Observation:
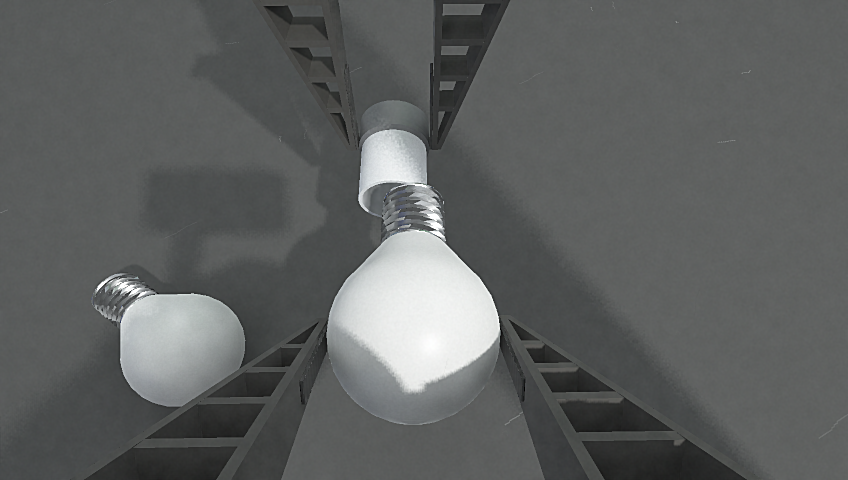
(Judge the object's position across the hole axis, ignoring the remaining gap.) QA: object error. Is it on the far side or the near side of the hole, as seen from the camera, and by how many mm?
Near side, 4.9 mm
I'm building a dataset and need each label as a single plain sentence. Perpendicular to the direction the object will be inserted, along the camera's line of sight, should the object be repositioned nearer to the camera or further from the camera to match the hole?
It should be repositioned further from the camera.
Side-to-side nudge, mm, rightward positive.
-8.6 mm
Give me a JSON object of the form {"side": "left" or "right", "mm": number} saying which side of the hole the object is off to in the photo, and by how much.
{"side": "right", "mm": 8.6}
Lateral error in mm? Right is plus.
8.6 mm
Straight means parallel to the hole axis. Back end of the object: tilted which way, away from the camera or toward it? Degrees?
Toward the camera, 9.3°
